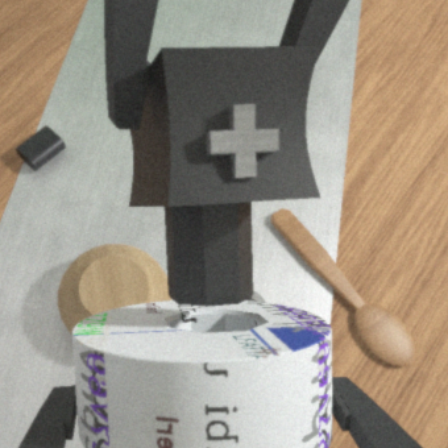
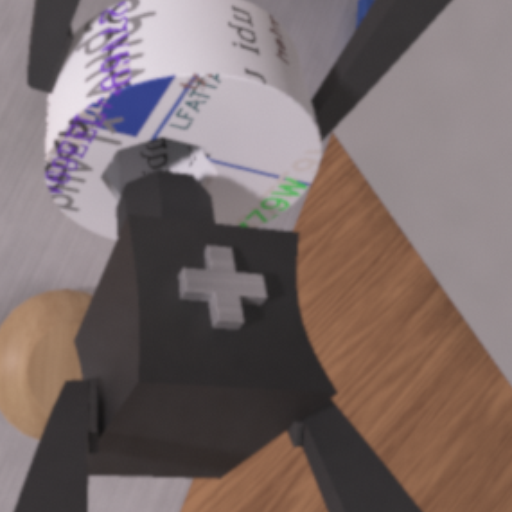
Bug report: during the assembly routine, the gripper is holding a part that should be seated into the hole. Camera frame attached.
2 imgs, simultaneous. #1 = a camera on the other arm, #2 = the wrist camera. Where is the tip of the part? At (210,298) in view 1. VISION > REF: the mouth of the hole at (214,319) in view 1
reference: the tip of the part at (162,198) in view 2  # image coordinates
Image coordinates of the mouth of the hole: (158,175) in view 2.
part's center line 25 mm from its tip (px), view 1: (206,196)
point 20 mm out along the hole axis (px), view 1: (212,239)
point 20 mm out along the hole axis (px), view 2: (165,252)
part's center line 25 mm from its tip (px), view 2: (173,300)
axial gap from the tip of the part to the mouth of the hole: 5.4 mm
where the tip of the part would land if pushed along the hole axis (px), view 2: (161,178)
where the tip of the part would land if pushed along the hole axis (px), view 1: (210,319)
